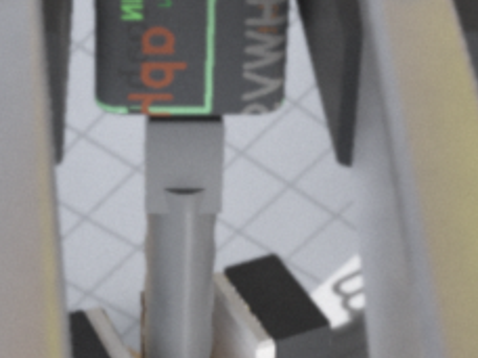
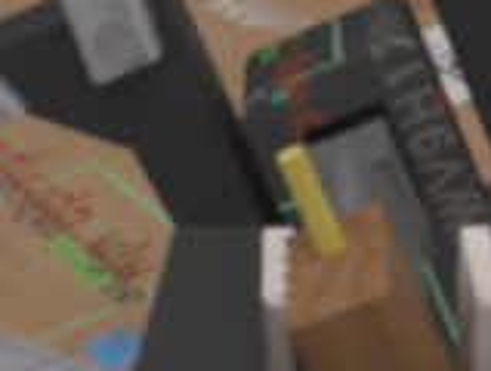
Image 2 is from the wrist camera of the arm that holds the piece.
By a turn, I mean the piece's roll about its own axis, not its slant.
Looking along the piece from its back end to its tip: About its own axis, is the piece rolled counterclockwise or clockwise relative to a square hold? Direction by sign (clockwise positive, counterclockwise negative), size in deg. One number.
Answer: -23

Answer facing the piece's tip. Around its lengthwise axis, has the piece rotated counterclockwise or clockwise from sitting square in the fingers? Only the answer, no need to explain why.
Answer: clockwise
